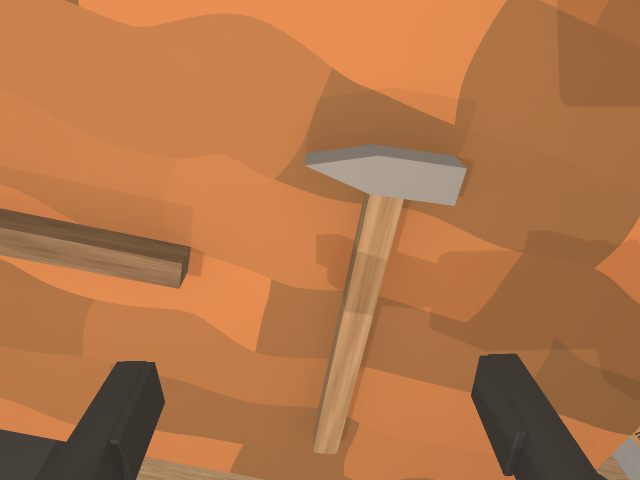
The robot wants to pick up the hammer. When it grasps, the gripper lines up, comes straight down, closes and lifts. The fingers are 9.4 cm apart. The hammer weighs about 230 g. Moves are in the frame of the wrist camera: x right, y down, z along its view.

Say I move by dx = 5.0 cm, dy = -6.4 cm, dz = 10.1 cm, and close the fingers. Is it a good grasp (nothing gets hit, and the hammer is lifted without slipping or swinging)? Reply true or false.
true
